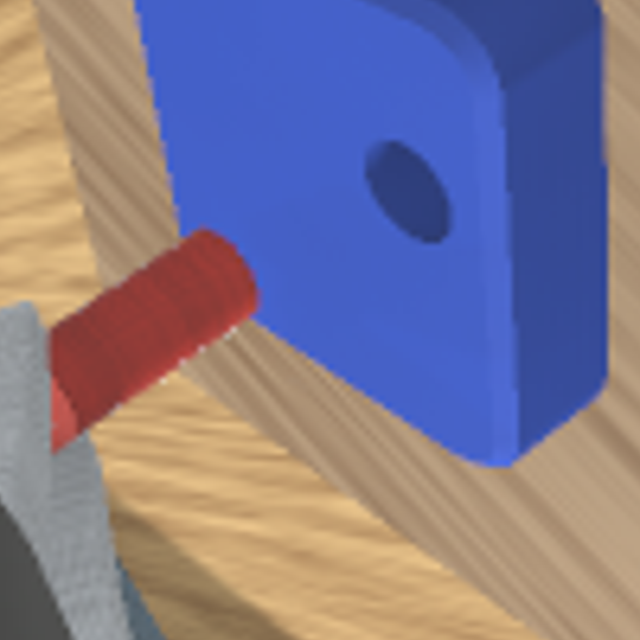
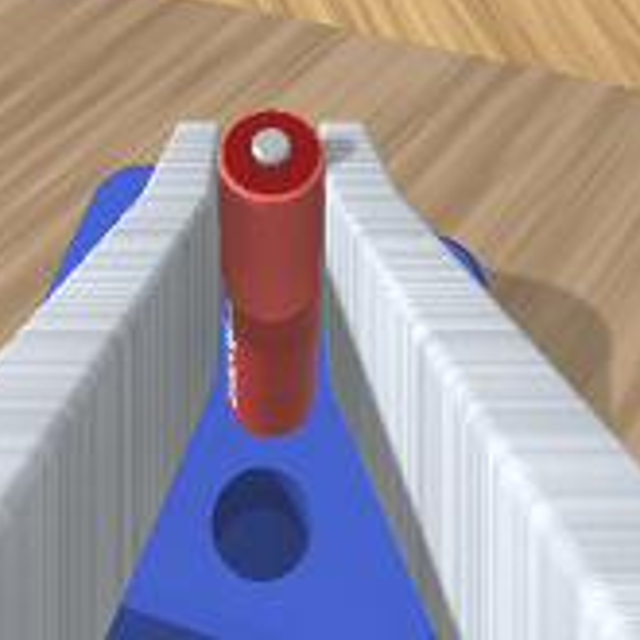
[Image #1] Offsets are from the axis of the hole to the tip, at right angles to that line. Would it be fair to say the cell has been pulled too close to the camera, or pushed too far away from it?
pushed
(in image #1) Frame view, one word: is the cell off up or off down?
up
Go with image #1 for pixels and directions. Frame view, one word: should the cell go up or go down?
down
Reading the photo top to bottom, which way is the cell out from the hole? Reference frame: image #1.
Toward the top
